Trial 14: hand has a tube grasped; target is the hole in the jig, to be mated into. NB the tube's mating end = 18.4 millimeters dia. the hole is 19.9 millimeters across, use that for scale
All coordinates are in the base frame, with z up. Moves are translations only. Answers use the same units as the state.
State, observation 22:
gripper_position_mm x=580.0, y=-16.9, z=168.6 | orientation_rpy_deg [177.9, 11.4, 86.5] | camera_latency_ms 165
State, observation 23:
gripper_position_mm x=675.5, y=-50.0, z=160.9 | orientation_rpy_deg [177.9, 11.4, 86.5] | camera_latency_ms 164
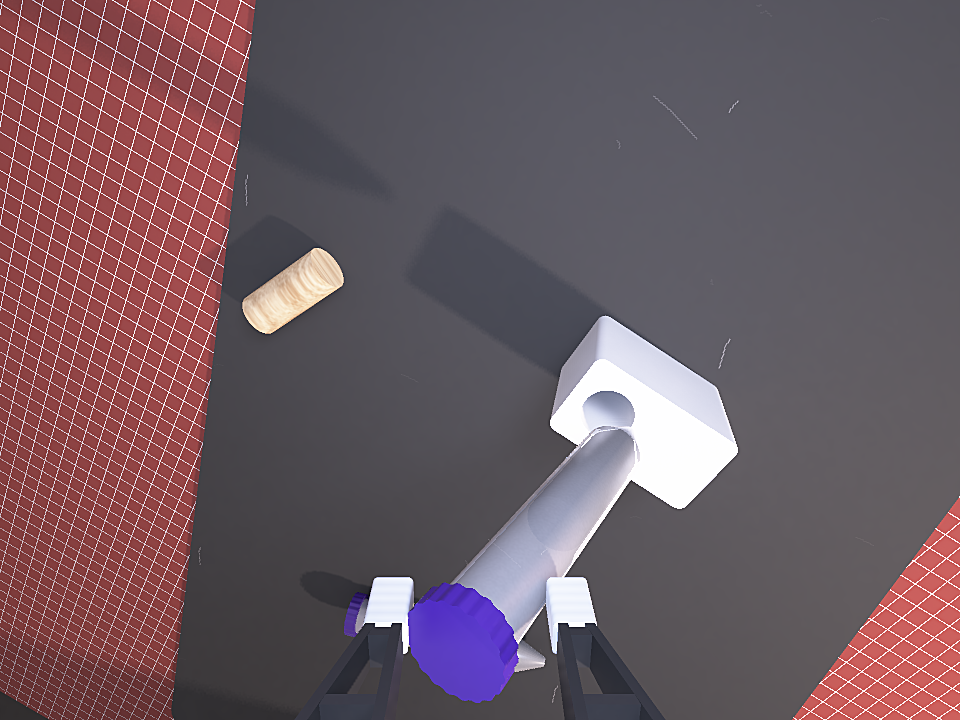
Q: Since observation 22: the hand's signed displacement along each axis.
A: x=95.5, y=-33.1, z=-7.7
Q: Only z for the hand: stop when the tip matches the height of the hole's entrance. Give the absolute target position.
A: x=675.5, y=-50.0, z=137.4
